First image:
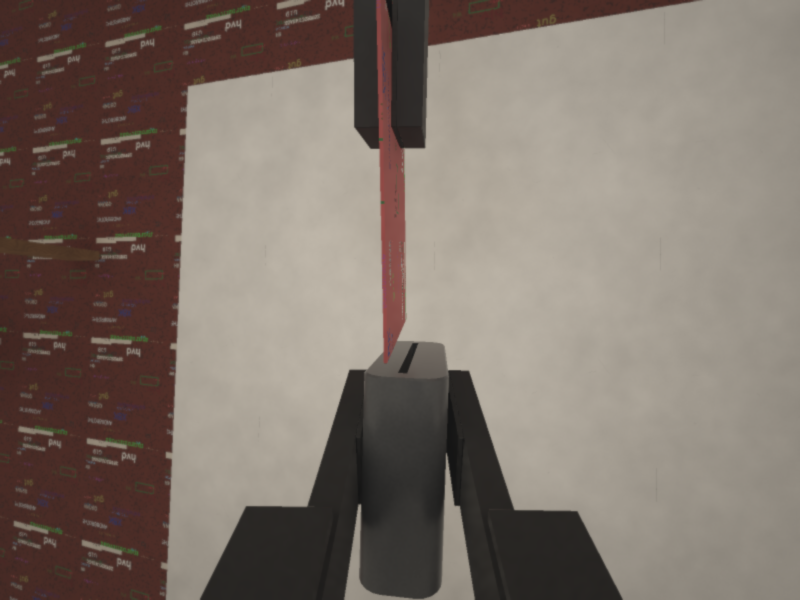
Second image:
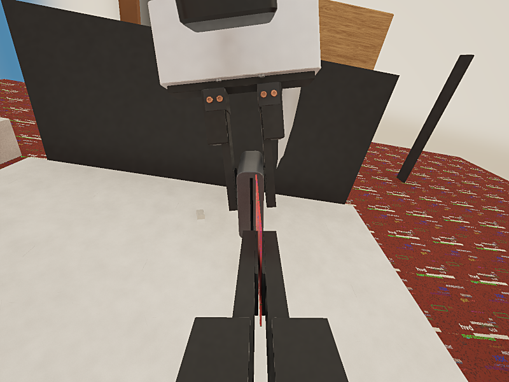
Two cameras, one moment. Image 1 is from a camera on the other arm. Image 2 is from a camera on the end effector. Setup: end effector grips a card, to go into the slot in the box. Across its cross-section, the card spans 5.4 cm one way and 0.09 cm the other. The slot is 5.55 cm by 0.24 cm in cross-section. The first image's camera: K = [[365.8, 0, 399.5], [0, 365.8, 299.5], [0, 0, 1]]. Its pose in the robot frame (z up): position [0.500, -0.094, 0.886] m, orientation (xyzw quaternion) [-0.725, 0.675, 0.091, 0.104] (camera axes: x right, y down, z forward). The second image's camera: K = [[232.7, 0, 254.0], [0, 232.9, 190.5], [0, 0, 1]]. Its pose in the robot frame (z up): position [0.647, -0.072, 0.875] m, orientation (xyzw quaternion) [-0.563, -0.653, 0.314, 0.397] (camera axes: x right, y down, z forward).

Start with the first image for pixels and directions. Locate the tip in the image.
(397, 336)
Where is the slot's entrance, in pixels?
(410, 354)
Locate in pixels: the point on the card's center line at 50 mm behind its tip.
(395, 174)
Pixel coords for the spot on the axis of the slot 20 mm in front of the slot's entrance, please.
(412, 294)
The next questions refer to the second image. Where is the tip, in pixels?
(256, 206)
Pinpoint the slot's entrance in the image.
(251, 208)
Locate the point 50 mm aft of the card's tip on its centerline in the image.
(258, 240)
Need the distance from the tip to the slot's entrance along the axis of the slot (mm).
6.5 mm
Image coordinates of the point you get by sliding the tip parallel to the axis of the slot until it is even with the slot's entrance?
(256, 202)
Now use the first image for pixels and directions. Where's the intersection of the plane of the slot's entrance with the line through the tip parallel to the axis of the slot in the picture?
(397, 356)
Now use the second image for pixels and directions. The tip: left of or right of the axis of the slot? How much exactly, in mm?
Right, 3.8 mm
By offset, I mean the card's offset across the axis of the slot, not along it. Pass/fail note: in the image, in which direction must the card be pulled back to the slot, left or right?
Left
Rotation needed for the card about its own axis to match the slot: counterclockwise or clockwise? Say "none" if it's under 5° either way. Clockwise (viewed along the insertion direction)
none
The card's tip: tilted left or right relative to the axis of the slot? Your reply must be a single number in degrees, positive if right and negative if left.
-1
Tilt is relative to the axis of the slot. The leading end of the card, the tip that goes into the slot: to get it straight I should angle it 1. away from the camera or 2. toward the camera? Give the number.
2
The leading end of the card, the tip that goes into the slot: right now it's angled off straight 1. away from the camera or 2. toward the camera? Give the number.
1
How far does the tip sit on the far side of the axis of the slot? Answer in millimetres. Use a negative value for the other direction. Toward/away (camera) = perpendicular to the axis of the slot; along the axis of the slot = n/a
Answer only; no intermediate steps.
-5.3
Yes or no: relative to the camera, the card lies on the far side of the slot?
No
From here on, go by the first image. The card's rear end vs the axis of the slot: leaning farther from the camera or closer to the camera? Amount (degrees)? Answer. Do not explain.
Closer, 7°
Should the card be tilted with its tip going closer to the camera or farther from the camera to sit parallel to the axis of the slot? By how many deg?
Closer, 7°
